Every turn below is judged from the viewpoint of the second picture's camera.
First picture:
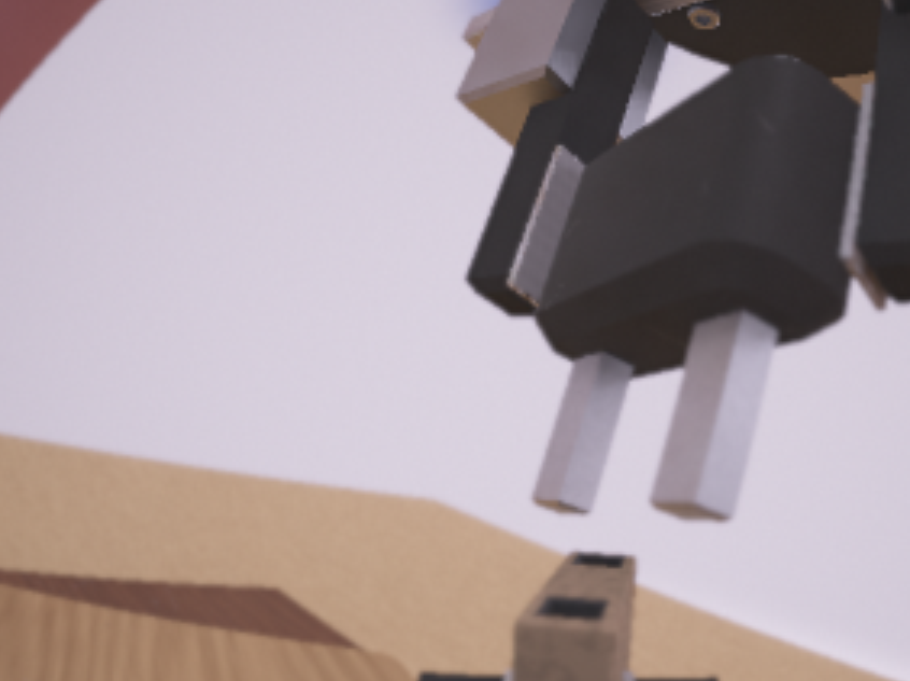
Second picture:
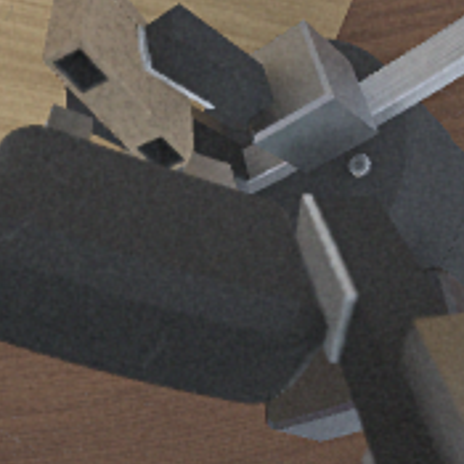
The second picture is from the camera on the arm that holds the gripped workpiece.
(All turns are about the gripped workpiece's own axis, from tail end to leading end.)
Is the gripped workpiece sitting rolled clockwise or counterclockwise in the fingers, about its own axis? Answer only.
clockwise
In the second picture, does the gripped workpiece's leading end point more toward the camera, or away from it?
away
